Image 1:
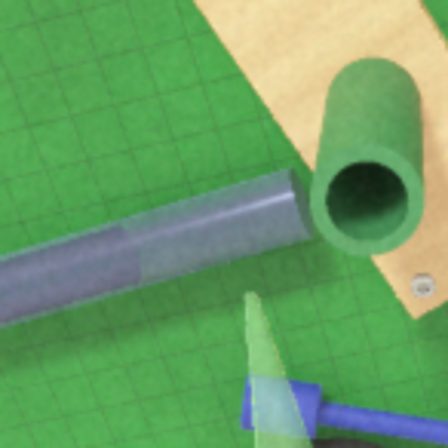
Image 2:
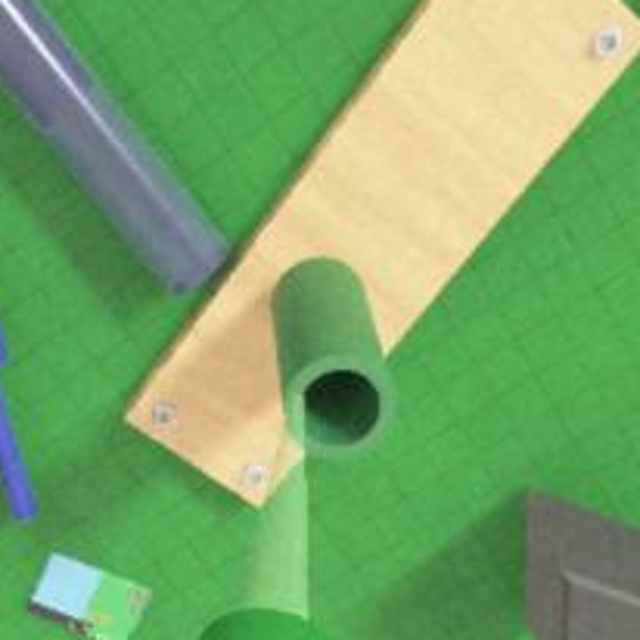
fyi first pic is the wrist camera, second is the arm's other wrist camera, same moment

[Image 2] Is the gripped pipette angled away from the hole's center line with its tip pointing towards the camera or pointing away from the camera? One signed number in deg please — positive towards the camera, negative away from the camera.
+14
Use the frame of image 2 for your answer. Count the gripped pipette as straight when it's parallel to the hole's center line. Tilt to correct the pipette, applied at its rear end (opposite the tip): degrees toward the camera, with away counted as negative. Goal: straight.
14°
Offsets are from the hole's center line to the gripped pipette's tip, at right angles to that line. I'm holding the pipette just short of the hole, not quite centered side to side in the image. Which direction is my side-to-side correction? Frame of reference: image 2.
Rightward.
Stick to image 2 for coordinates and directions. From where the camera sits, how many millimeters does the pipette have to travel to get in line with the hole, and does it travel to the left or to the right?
5.7 mm, to the right
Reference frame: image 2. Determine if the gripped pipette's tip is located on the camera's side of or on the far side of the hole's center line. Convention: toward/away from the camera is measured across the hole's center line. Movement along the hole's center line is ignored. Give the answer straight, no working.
Camera's side
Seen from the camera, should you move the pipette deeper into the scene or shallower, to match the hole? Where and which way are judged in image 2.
Deeper
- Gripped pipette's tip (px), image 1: [251, 297]
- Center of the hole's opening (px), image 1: [367, 201]
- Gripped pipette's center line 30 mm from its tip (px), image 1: [282, 444]
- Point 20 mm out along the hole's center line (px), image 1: [363, 253]
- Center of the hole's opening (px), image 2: [339, 408]
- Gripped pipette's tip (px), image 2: [297, 399]
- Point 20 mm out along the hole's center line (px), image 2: [351, 465]
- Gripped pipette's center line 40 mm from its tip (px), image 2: [271, 620]
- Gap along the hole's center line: 27.3 mm
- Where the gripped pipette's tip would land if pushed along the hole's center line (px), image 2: [287, 326]
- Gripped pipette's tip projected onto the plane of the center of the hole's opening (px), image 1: [268, 222]
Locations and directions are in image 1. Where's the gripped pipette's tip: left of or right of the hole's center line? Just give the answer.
Left
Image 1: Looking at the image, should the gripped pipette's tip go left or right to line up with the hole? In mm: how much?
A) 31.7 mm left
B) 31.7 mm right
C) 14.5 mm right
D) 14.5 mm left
C
